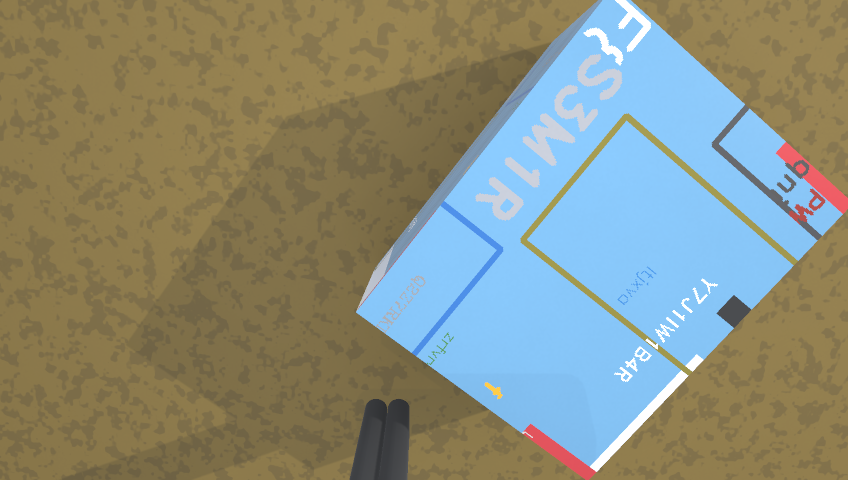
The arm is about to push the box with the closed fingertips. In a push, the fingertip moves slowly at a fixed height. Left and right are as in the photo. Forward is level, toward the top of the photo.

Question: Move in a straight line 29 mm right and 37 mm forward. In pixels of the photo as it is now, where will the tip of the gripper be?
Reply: (486, 301)

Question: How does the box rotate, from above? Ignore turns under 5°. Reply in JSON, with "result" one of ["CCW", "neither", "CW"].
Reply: {"result": "neither"}
